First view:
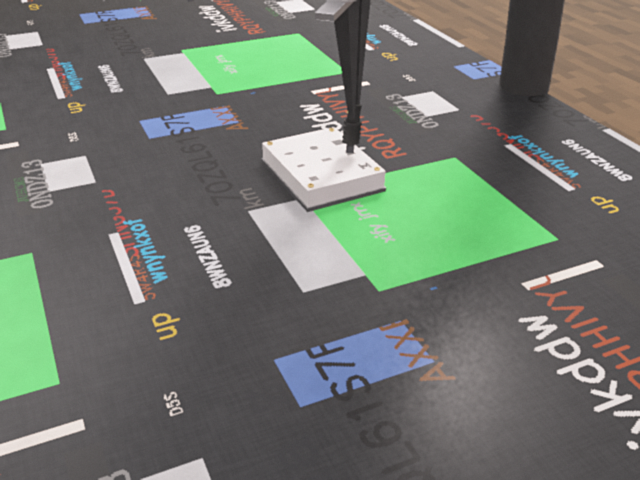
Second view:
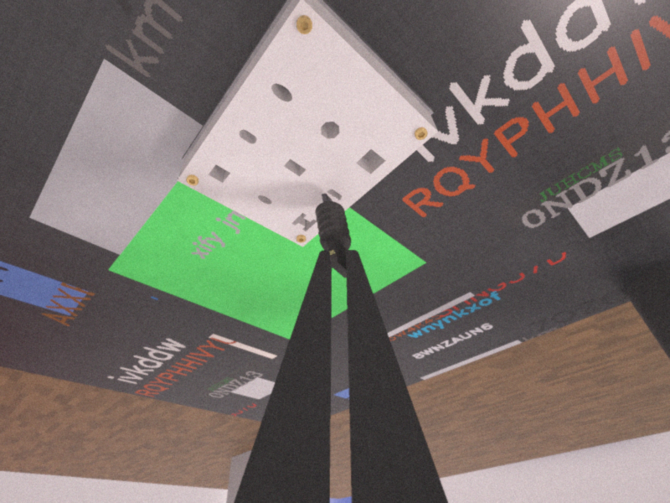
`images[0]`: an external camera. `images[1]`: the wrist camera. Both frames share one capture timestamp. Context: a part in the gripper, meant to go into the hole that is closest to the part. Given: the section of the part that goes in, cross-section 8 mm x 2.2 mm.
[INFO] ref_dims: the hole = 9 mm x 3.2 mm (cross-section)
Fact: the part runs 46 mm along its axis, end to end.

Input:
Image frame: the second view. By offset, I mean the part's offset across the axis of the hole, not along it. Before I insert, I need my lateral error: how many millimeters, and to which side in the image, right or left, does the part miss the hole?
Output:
4.1 mm, left

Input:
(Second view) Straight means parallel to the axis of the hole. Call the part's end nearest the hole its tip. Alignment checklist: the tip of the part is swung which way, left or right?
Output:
left

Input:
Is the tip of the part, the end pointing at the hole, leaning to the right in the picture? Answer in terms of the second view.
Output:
No

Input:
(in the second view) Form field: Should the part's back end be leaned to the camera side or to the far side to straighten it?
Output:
The back end should be leaned 3.0° to the camera side.

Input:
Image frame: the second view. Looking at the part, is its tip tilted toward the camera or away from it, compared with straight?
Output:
toward

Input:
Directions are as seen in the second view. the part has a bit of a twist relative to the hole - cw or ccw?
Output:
cw

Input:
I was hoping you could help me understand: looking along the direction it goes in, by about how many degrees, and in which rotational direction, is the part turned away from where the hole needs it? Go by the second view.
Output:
16.8° clockwise

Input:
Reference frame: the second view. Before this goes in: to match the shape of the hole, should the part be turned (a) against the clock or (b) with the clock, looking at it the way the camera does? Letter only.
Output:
a
